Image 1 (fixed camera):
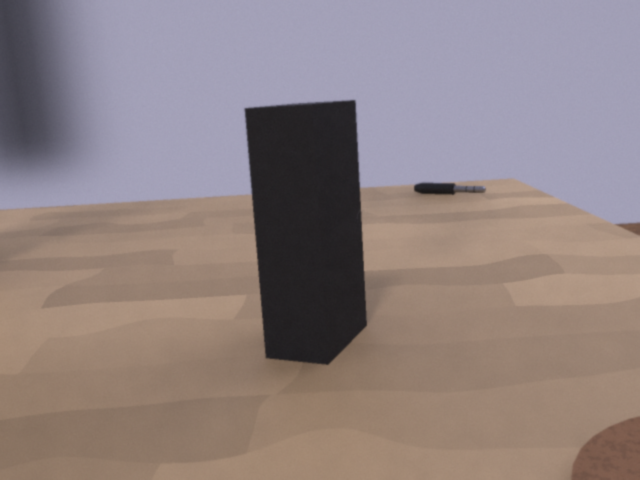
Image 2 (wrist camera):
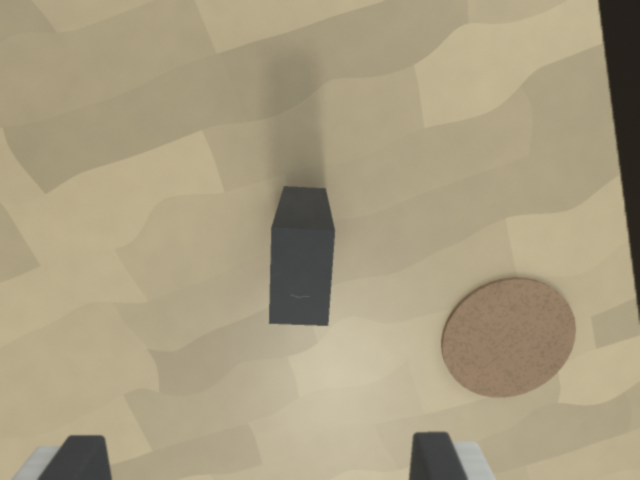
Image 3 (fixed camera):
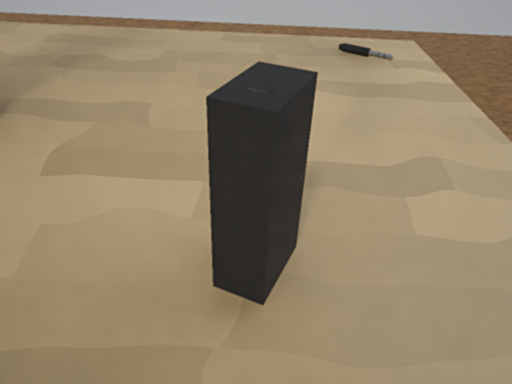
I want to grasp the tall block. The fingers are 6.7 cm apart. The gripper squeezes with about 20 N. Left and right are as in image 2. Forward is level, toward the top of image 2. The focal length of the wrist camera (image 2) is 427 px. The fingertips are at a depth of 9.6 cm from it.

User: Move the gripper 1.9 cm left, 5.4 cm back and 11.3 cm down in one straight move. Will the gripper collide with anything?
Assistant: No.
